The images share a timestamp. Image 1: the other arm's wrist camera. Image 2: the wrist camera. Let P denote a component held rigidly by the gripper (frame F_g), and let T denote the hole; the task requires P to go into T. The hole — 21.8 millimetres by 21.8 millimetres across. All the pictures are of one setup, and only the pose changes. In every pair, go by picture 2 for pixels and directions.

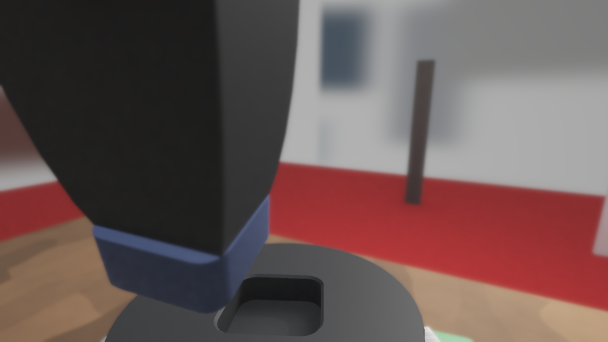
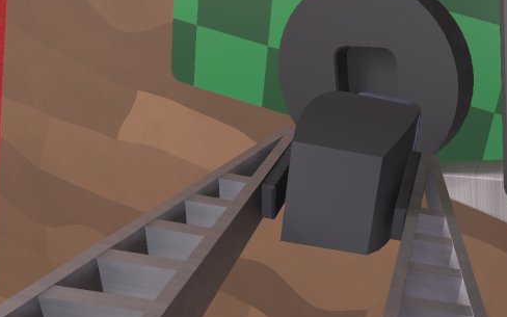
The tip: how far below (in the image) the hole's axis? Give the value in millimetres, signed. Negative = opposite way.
15.8

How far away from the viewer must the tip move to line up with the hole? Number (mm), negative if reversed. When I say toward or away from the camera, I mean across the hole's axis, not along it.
9.0

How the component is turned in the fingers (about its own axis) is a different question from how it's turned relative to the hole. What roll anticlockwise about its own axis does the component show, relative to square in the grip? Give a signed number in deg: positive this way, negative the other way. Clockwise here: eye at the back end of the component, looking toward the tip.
0

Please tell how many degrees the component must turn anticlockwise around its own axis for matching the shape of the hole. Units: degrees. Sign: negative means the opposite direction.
10

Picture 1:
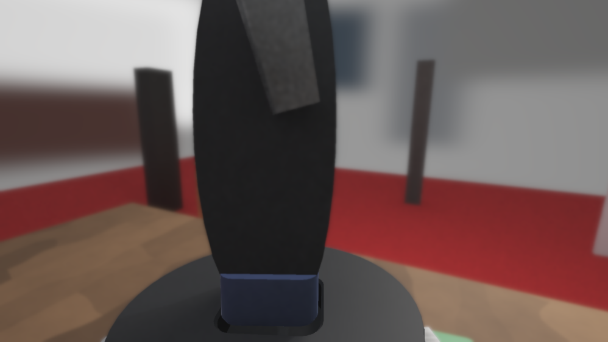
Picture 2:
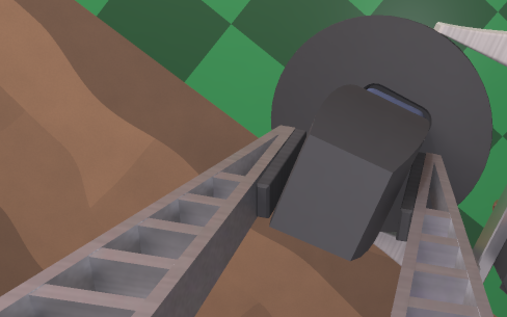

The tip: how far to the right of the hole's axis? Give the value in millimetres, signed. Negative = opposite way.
-0.4

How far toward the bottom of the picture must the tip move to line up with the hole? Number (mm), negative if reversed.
0.1

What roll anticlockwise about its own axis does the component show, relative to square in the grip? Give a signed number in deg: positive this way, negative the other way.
-15

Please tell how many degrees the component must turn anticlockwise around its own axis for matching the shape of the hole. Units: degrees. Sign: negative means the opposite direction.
-2

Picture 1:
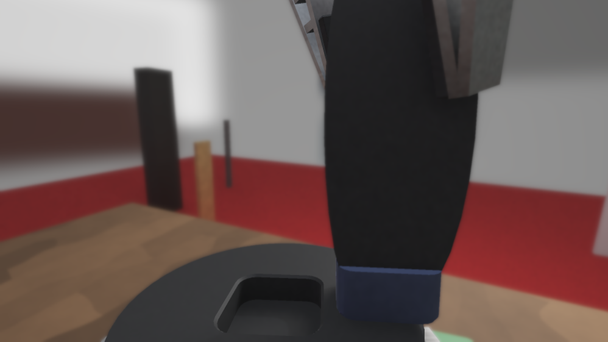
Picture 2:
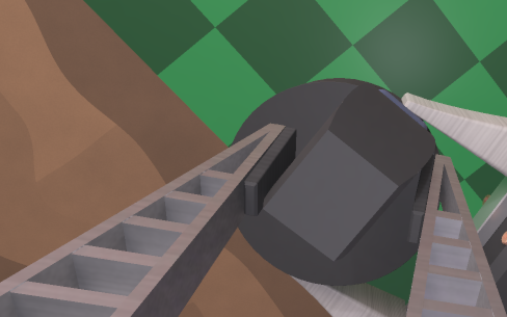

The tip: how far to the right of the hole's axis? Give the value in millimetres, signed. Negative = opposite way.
16.1

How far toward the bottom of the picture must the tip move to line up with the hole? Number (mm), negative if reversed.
18.5

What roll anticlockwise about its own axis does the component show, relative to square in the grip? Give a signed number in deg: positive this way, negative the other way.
-30

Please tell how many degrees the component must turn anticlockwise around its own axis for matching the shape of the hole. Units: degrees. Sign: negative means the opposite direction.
2
